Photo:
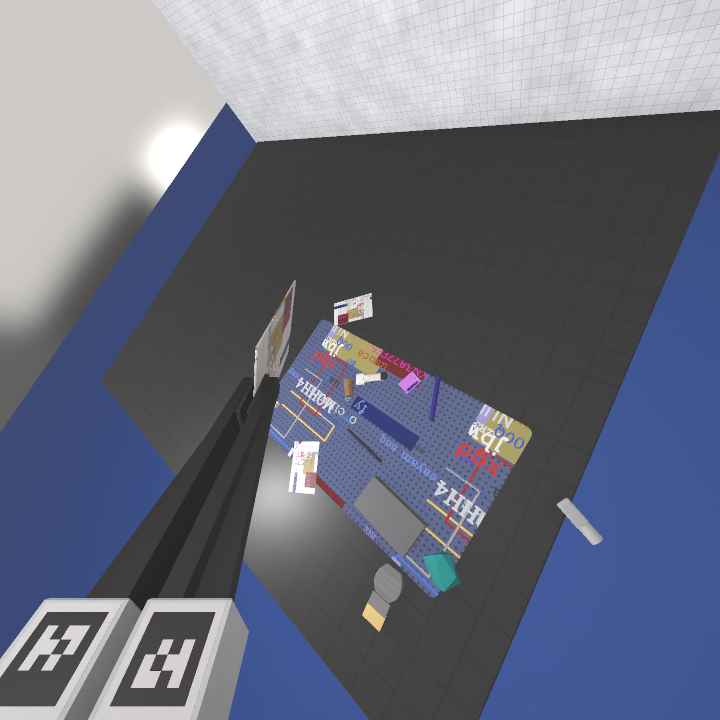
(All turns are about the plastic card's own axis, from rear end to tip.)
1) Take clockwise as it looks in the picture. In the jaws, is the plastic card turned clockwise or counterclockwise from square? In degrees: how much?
12° clockwise

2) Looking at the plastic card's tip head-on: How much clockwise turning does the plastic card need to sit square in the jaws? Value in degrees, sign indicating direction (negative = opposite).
12

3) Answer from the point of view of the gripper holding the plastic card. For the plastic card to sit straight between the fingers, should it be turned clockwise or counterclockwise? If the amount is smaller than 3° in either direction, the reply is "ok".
counterclockwise
